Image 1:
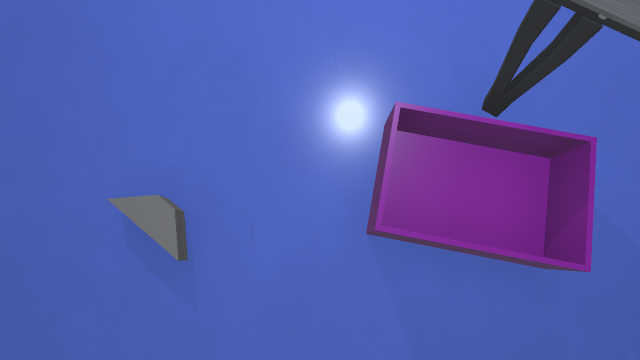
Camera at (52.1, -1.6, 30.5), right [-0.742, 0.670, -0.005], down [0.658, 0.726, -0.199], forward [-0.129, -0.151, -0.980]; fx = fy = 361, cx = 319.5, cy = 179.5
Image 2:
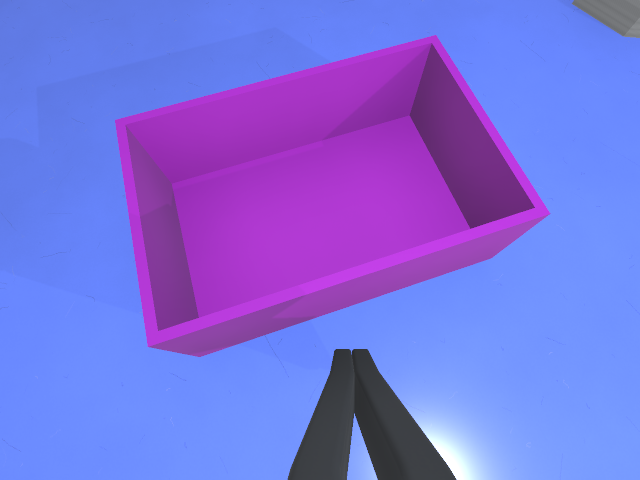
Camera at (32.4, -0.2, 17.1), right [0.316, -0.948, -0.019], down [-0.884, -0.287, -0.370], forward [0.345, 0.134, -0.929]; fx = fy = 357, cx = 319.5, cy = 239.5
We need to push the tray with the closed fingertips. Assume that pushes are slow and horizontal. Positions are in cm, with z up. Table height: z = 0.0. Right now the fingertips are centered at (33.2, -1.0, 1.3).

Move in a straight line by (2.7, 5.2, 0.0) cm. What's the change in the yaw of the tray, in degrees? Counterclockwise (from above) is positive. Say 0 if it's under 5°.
-21
